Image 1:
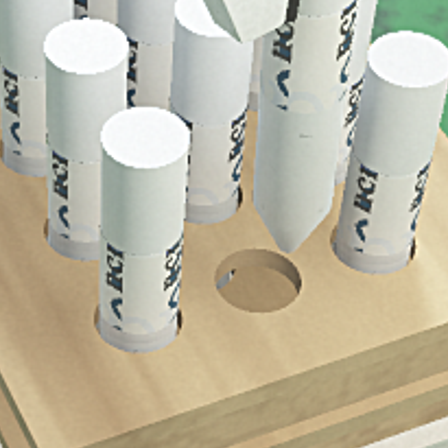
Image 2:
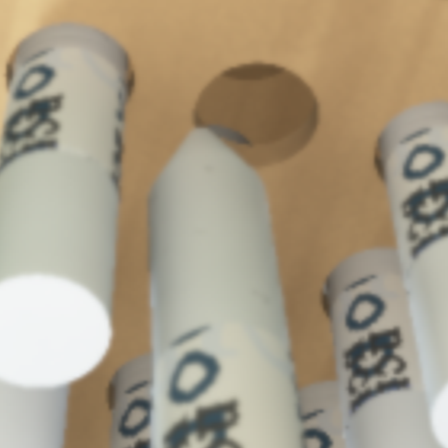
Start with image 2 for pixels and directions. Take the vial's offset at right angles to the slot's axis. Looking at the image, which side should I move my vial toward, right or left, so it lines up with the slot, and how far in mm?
Right, 4.9 mm

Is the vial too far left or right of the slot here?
left

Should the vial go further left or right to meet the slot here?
right

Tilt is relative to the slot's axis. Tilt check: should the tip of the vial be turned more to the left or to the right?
right

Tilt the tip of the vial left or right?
Right

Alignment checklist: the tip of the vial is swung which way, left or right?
left
